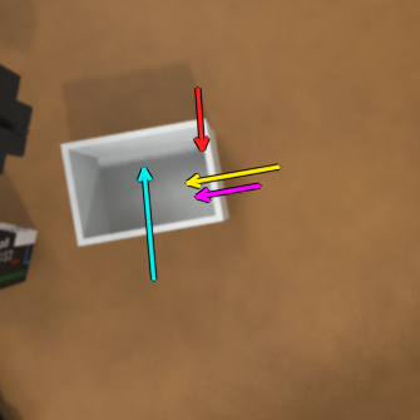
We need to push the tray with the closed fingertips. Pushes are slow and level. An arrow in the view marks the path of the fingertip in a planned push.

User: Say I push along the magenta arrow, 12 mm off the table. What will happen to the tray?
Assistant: It slides, and turns clockwise by about 20° (seen from above).
